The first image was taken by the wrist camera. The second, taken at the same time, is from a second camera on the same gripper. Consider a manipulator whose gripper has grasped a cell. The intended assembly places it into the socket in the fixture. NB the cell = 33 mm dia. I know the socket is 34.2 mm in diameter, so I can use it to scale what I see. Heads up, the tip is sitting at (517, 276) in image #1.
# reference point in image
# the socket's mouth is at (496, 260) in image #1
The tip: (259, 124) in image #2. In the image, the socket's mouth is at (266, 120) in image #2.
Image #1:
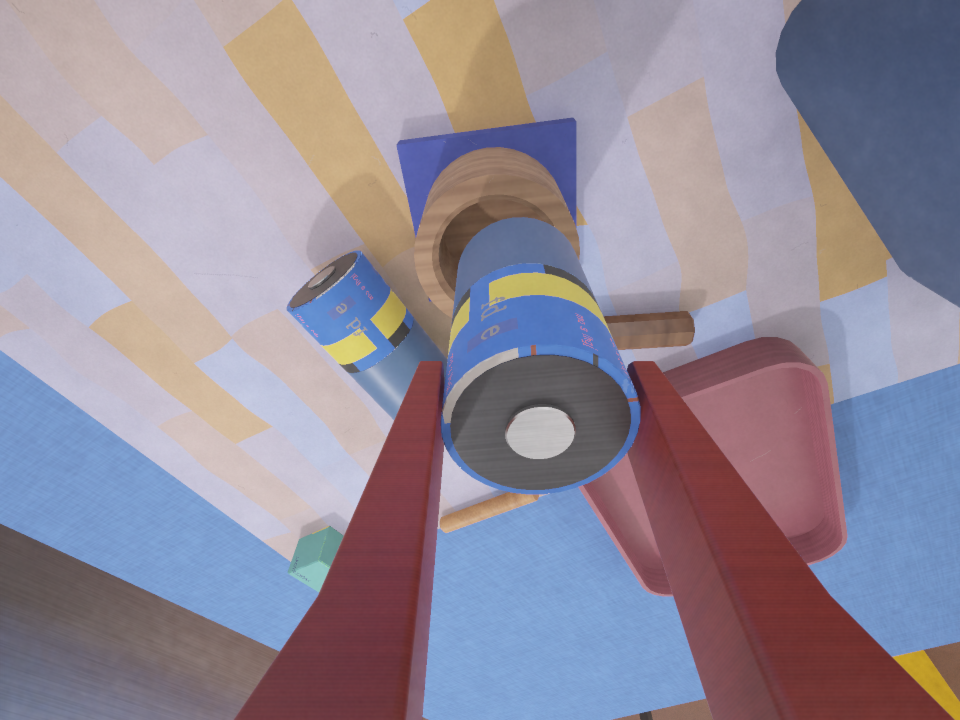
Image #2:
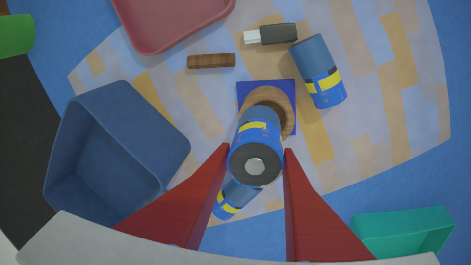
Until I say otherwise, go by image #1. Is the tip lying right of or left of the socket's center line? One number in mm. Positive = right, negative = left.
+5.4

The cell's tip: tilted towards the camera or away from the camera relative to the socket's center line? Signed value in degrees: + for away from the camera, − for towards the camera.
+2

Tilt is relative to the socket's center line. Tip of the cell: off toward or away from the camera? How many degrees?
Away, 2°

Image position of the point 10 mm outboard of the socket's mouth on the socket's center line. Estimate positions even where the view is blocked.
(497, 275)

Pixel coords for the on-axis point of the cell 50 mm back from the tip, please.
(533, 389)

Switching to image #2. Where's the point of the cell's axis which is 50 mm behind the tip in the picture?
(256, 156)

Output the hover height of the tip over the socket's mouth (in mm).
10.7 mm

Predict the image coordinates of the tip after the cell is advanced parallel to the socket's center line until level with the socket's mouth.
(260, 120)

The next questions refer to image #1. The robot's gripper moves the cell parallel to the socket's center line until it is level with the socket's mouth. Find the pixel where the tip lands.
(515, 260)
